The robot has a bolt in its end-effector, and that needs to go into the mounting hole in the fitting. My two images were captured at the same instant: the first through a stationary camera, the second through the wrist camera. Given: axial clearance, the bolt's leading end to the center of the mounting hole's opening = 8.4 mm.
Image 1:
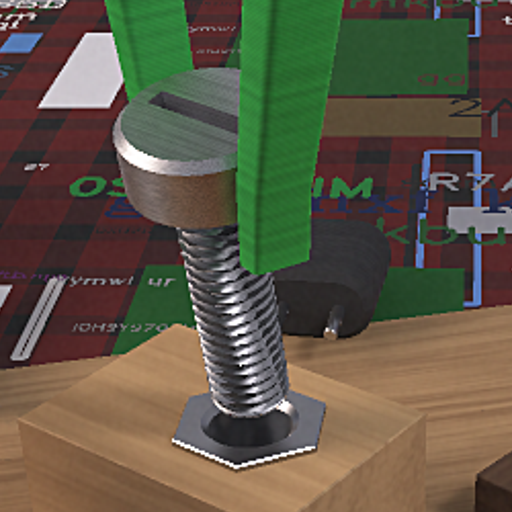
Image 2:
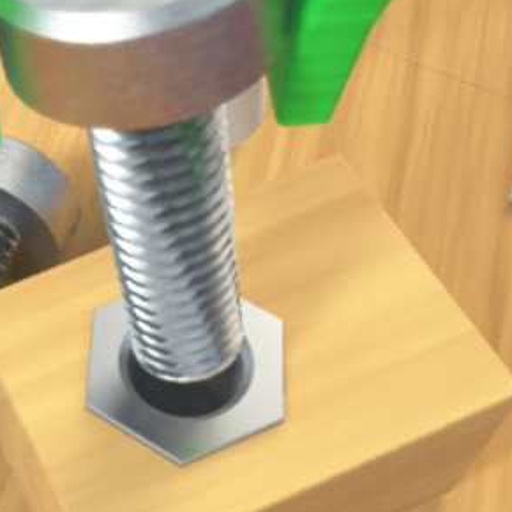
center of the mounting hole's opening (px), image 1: (250, 420)
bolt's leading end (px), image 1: (250, 392)
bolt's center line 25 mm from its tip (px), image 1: (236, 314)
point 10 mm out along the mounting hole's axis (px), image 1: (247, 386)
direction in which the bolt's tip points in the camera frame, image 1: [0.12, 0.66, 0.74]
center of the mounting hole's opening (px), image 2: (185, 361)
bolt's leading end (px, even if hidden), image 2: (187, 340)
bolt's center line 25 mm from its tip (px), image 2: (173, 243)
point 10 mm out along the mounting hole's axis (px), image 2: (190, 333)
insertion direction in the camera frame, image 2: [0.08, 0.48, 0.87]
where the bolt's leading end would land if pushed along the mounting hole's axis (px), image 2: (183, 363)
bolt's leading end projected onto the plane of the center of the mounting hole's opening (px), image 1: (252, 420)
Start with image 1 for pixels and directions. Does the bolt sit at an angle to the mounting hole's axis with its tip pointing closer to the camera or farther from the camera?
farther
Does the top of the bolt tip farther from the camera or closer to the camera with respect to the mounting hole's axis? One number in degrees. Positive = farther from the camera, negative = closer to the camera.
-12
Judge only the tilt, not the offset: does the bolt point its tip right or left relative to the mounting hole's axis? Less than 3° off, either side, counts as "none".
right
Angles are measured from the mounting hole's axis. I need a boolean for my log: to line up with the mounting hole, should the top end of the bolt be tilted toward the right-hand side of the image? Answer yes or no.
yes
